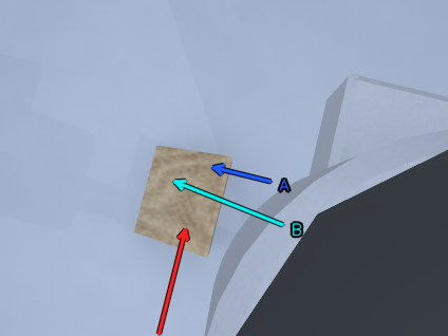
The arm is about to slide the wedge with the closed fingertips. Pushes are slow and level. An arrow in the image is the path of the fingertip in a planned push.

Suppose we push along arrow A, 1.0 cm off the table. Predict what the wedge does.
It slides, and turns counterclockwise by about 15° (seen from above).
